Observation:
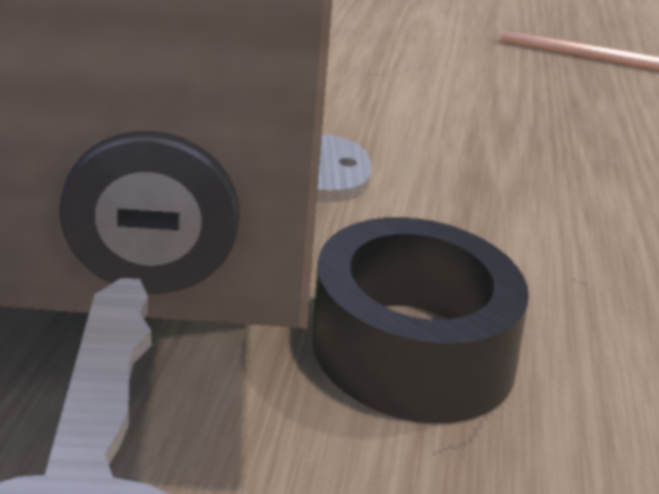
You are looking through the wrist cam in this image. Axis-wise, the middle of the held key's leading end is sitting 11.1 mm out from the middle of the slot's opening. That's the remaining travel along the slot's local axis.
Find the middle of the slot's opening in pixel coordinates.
(148, 219)
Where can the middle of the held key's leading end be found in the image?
(130, 286)
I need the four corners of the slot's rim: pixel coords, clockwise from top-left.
(116, 207), (179, 212), (179, 230), (116, 226)
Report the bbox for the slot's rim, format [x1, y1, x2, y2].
[116, 207, 179, 230]
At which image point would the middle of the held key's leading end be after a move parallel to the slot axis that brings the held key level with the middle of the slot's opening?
(143, 229)
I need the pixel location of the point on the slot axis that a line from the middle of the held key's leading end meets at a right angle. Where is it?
(135, 275)
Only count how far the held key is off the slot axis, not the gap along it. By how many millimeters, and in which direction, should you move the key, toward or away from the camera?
1.6 mm toward the camera
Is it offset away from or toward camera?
Away
